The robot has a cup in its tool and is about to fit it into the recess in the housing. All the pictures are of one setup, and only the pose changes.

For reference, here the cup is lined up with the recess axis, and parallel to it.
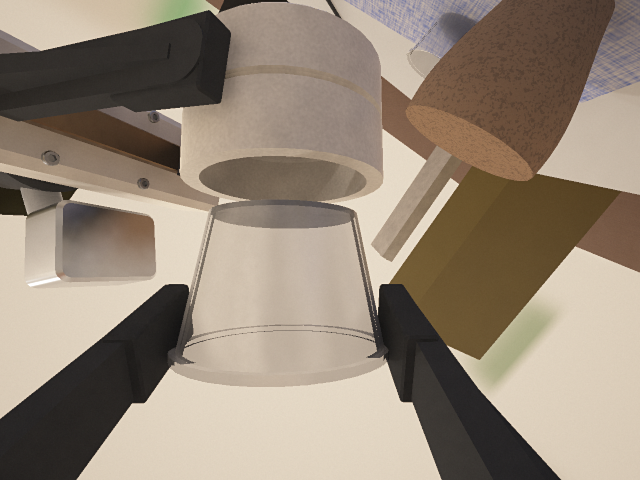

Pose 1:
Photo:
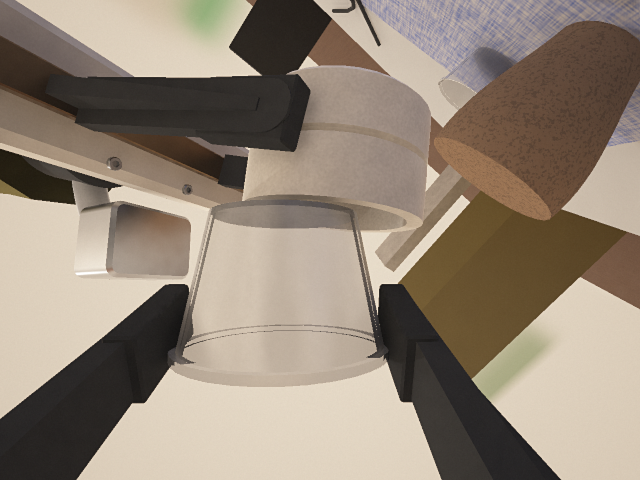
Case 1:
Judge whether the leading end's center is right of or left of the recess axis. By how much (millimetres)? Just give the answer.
13.3 mm left
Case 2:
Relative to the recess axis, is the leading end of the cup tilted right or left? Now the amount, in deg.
6° left
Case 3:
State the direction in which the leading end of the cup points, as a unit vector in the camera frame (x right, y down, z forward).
[0.00, -0.99, 0.10]
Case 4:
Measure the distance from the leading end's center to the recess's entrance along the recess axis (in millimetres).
2.5

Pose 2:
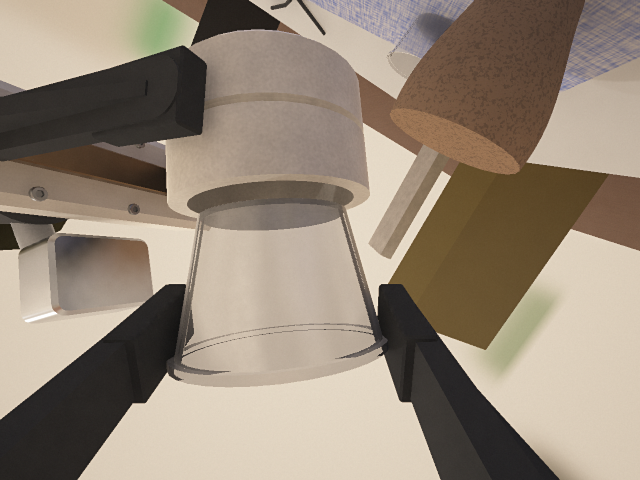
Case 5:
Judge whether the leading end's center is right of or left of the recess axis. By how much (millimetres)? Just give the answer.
0.0 mm
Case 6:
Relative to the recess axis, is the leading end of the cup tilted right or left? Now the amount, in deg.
0°
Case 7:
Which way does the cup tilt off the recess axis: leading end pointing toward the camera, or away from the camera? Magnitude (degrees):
0°
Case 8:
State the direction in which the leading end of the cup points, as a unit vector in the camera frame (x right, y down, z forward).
[-0.08, -0.99, 0.11]
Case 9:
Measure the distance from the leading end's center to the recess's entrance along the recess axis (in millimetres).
3.3

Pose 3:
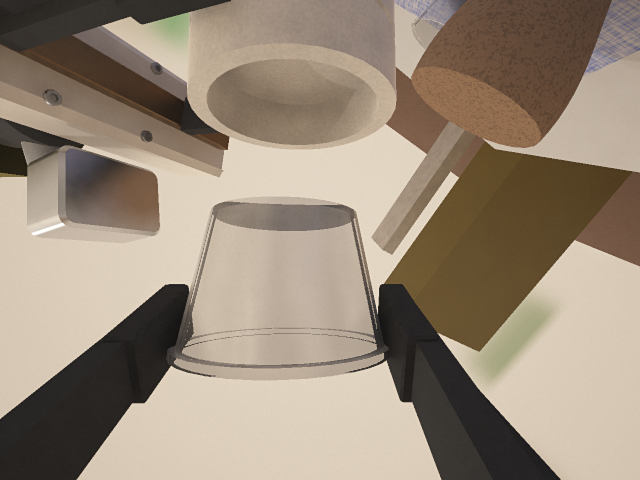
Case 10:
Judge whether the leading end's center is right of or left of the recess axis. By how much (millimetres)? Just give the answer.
2.2 mm left
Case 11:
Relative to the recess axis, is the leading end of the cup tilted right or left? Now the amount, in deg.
0°
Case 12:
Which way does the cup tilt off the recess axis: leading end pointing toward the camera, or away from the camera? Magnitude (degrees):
3° away
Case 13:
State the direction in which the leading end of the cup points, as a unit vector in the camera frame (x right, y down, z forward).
[0.00, -0.99, 0.14]
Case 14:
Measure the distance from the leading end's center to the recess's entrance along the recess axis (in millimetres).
27.0

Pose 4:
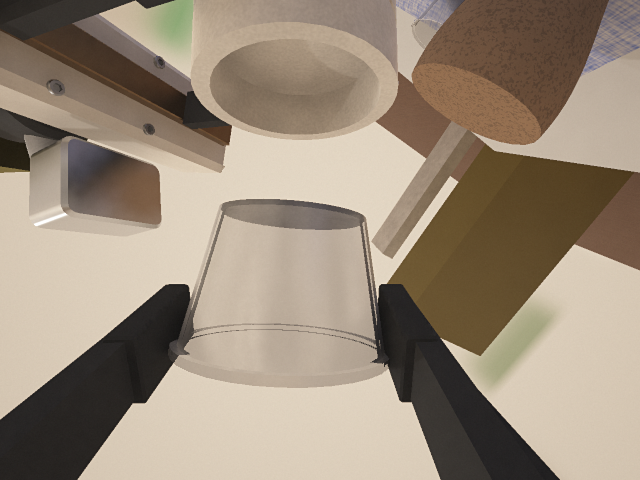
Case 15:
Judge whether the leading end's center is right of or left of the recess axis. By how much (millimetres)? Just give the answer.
0.6 mm left
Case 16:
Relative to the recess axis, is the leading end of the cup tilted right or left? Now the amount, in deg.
4° right
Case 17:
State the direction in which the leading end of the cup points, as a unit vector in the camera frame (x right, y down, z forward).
[0.07, -0.99, 0.10]
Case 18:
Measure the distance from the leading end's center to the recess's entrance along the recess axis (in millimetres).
31.1

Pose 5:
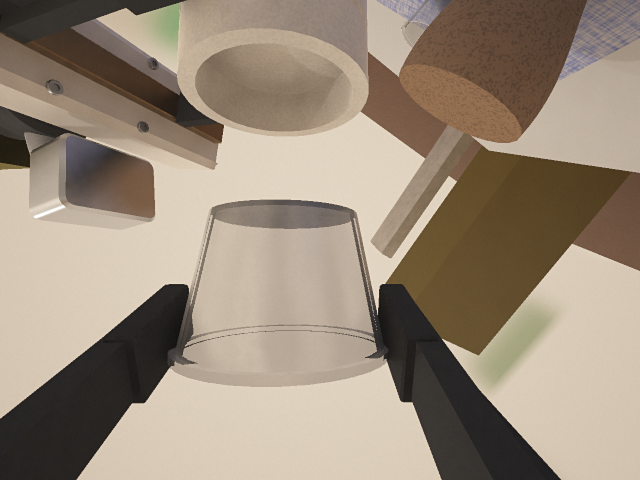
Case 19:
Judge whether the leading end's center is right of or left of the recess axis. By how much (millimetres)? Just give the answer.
2.7 mm right
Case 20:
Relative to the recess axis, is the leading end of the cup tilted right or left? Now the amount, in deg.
0°
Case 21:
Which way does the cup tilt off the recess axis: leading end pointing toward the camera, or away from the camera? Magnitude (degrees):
0°
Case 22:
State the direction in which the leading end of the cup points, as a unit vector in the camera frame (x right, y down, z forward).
[0.00, -0.99, 0.10]
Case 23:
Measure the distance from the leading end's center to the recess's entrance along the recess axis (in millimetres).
35.2

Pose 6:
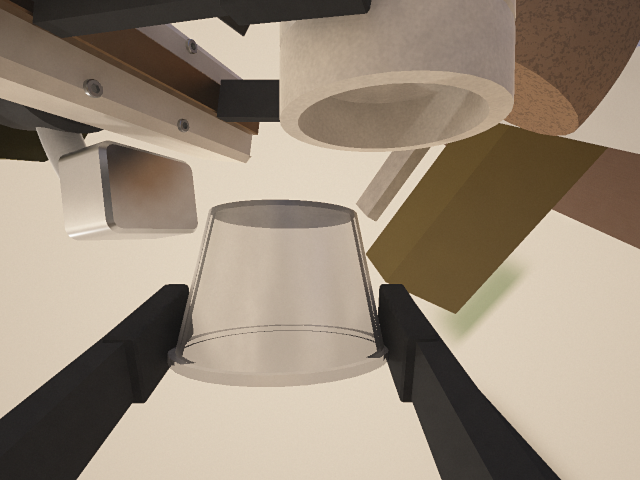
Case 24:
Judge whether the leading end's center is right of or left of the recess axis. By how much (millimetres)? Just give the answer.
26.6 mm left
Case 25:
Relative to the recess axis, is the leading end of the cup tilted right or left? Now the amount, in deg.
1° left
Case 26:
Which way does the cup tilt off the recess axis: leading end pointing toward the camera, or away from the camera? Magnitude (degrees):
7° away
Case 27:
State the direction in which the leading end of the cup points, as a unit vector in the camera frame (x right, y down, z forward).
[0.00, -0.99, 0.10]
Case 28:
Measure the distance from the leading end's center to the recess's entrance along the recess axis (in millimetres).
22.1

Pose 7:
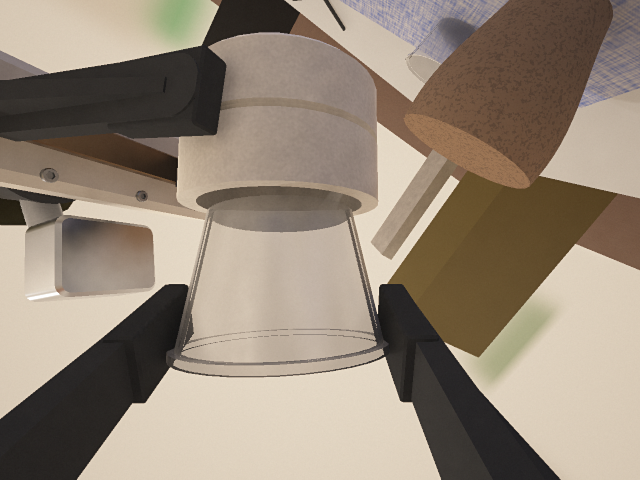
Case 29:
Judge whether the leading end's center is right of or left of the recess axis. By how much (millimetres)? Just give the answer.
0.1 mm right
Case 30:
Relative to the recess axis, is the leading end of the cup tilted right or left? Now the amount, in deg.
1° left
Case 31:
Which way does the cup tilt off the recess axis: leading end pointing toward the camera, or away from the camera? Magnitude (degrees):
4° away
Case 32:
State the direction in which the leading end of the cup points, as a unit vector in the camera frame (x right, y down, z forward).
[-0.03, -0.99, 0.16]
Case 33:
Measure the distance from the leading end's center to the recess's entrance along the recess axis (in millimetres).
2.7
